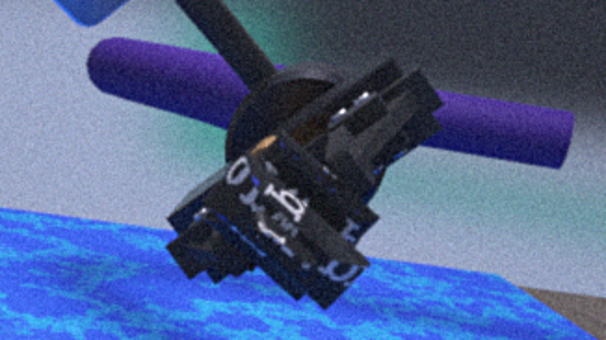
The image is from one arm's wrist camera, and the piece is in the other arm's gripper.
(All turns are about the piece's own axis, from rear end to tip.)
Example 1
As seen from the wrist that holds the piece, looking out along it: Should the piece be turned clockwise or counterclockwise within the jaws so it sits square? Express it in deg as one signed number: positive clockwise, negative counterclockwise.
-12.2
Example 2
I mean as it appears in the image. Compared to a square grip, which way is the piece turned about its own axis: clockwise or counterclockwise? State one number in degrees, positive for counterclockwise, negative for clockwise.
12.2
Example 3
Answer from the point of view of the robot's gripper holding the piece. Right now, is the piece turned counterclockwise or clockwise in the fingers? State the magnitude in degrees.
clockwise, 12.2 degrees
